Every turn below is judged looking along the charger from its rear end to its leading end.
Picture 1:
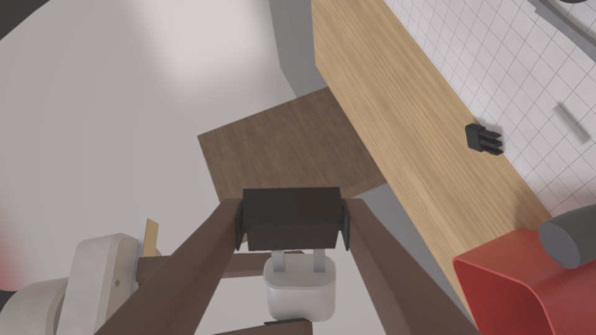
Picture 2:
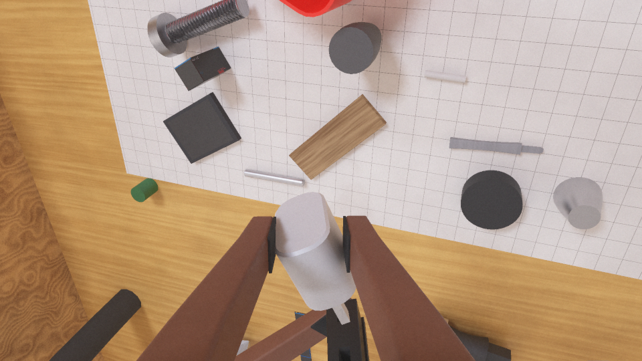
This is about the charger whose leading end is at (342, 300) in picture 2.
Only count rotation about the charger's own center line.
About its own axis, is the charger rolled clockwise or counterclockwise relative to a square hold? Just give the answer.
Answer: Counterclockwise
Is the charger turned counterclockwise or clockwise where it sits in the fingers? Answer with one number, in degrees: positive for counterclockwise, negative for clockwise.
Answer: 4
